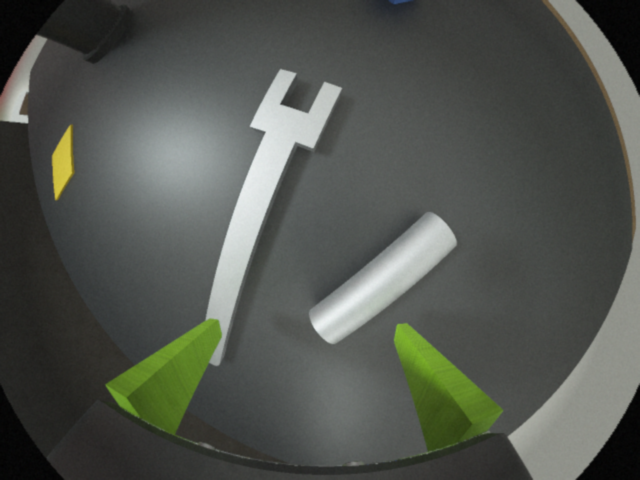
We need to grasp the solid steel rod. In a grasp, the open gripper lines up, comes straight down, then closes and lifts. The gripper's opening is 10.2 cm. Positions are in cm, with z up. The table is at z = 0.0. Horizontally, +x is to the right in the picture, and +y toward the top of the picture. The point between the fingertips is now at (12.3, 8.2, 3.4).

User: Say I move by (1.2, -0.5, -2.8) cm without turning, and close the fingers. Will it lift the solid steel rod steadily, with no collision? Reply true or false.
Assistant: false

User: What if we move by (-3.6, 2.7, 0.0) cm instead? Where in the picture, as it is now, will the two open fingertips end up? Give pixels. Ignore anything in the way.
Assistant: (164, 281) and (333, 291)

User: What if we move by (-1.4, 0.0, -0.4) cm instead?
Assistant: (204, 321) and (370, 330)

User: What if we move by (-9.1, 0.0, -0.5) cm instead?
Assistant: (129, 304) and (240, 325)

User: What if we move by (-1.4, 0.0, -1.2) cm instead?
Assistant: (209, 315) and (368, 322)
